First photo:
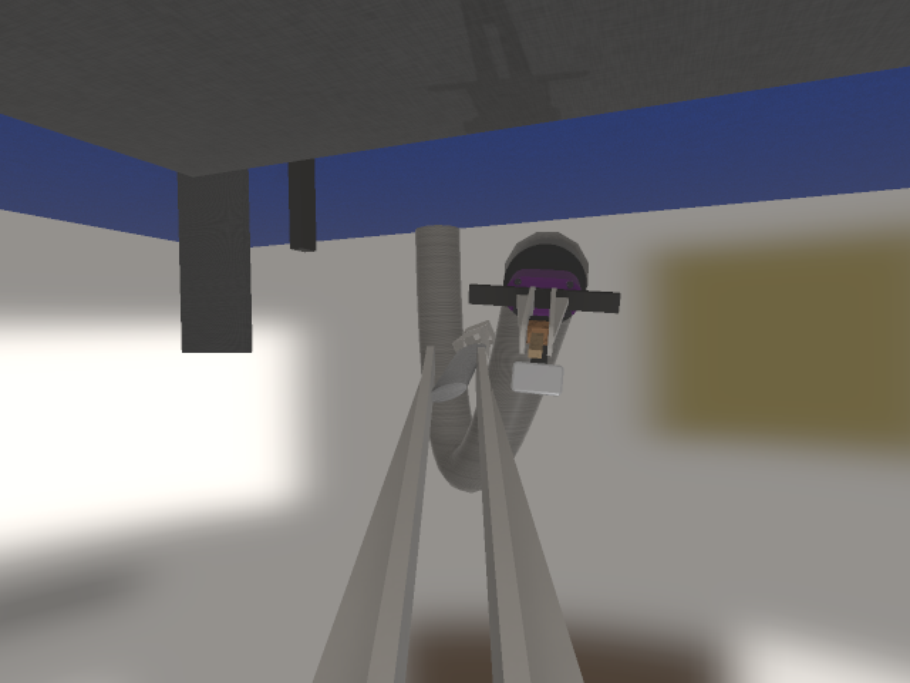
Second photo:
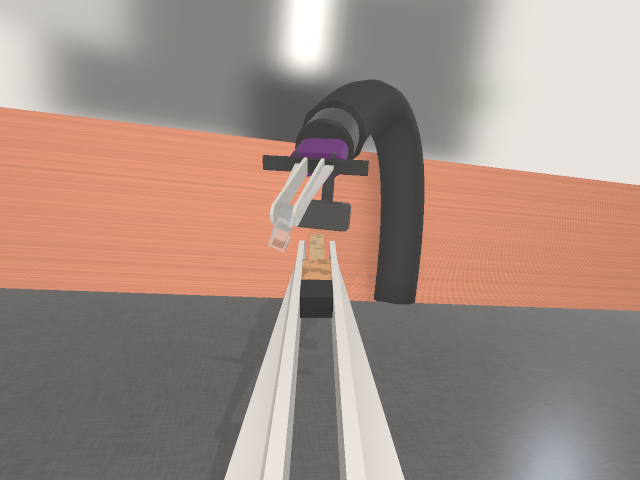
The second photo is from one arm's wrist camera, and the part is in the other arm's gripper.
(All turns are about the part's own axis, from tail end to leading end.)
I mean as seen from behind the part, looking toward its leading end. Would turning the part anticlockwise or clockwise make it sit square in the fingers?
clockwise
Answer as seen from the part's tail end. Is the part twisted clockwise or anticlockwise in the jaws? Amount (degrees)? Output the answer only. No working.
anticlockwise, 24°
